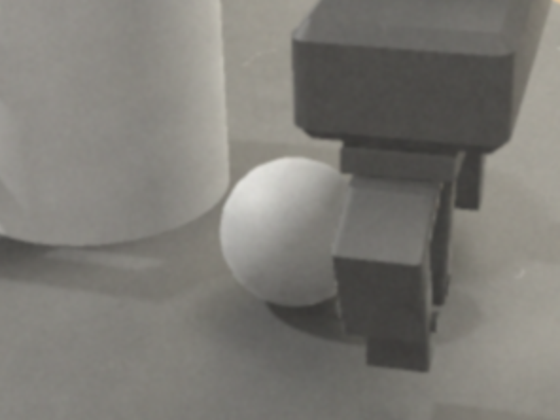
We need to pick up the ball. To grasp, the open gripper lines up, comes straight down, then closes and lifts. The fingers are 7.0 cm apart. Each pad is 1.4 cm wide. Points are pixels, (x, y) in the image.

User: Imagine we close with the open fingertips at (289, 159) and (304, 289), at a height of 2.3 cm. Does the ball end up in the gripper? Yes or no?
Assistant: Yes
